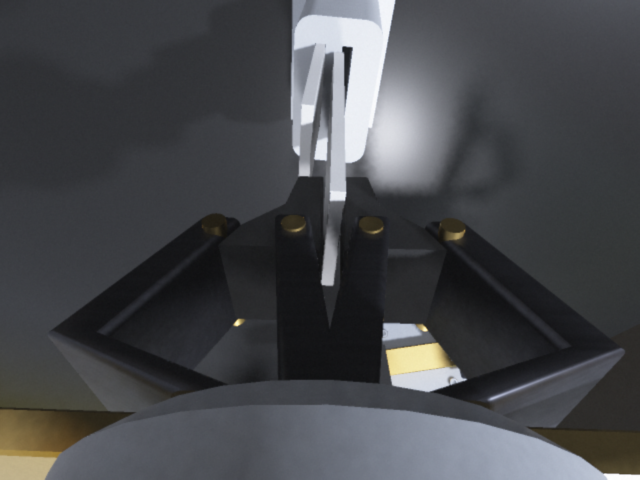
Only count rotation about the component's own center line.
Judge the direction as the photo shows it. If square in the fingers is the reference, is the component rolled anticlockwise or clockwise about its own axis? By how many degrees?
clockwise, 4 degrees
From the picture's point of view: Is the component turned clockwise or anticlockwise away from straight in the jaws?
clockwise
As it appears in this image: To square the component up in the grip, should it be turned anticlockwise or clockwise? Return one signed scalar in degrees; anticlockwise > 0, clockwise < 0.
4
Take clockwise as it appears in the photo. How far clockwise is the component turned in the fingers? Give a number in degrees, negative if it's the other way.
4
